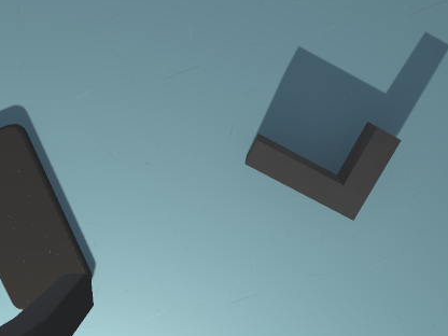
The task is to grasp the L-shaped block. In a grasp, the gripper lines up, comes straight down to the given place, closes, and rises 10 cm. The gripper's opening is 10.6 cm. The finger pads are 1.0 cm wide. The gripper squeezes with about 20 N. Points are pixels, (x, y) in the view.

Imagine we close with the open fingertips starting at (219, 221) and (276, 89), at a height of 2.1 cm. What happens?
It's held firmly, and lifts cleanly.
